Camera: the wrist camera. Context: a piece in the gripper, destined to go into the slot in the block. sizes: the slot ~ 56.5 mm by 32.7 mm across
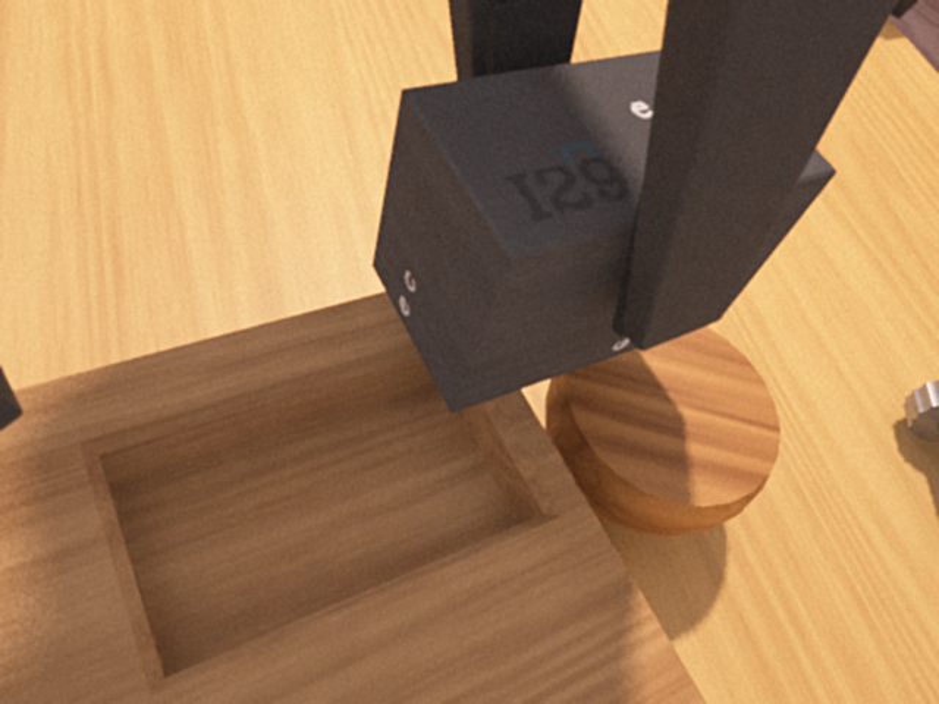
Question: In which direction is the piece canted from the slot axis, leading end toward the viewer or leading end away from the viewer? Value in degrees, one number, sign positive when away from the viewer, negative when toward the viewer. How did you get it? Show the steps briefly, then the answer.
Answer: If it were straight, the piece would be seen about 42° from end-on
It's seen about 42° from end-on
Its upper end leans 42 - 42 = 0°
Final answer: 0

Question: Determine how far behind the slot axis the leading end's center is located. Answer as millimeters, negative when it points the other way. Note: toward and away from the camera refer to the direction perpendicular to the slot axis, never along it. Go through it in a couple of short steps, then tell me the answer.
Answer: Leading end at (551, 295), slot at (331, 480)
Gap along the axis ≈ 9.3 mm
Pushed straight in, it lands at (536, 327)
Its miss has a component of 211.4 px away from the viewer
Scale that way ≈ 5.26 px/mm
Offset = 211.4 / 5.26 = 40.2 mm
Final answer: 40.2

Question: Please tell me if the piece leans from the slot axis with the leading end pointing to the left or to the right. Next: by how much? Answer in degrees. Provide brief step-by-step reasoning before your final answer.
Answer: Leading end at (551, 295)
30 mm back along its center line: (616, 160)
If it were straight, that would be at (616, 160)
The difference has a component of 0.0 px to the left
At about 7.36 px/mm, that's 0.0 / 7.36 = 0.0 mm
Its upper end leans asin(0.0 / 30) = 0° that way
Final answer: 0°

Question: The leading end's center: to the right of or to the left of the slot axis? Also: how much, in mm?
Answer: Right, 22.6 mm
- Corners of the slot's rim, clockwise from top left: (96, 449), (452, 340), (547, 509), (162, 675)
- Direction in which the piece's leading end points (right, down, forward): [-0.21, 0.55, 0.81]
